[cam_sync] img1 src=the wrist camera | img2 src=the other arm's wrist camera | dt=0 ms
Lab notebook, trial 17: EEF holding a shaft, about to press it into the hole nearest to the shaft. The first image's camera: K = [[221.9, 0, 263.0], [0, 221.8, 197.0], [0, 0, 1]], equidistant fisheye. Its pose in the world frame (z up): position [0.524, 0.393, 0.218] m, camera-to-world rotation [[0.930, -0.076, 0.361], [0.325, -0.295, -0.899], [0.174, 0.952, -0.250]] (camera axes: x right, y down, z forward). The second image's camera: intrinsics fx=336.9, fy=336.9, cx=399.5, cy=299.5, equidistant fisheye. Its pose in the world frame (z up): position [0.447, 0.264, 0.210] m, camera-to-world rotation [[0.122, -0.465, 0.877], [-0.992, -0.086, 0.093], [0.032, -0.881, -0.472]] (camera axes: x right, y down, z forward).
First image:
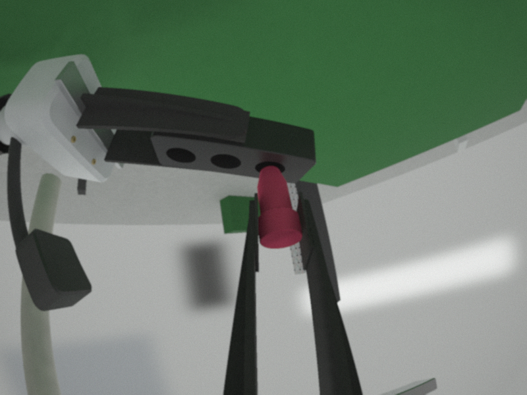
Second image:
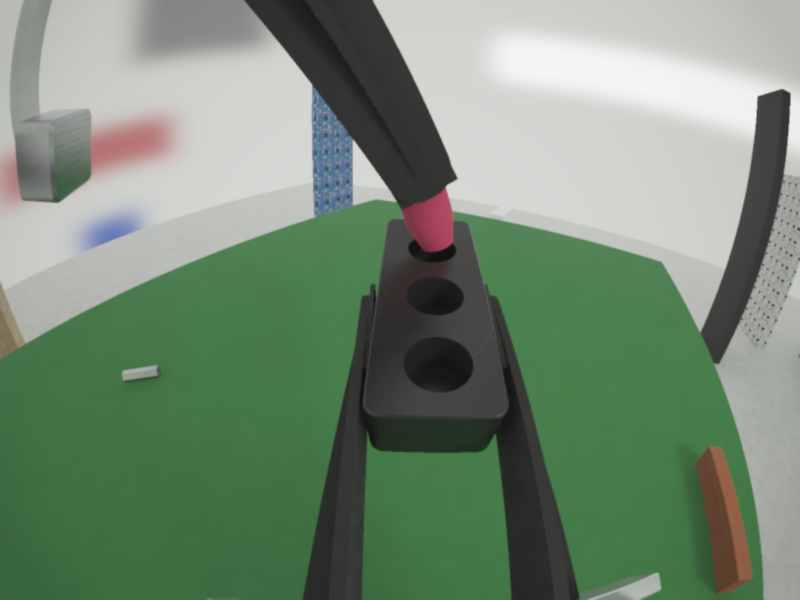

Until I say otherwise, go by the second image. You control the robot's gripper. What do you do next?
Swing the shaft's rear end 18.8 degrees right and 3.8 degrees towards the camera, pivoting on its leading end. Shift the shaft 2 mm left and 1 mm towards the camera. Then slide it straight in.
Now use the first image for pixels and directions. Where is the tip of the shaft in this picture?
[269, 173]
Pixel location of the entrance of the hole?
[270, 168]
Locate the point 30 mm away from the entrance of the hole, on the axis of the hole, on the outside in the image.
[268, 211]
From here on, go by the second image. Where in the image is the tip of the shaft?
[437, 243]
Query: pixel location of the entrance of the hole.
[432, 248]
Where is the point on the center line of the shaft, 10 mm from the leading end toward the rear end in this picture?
[430, 222]
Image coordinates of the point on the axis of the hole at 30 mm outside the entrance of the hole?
[436, 183]
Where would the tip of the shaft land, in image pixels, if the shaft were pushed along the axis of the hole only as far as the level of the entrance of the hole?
[436, 247]
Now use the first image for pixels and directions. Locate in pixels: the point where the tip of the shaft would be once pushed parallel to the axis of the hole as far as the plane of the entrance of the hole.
[269, 169]
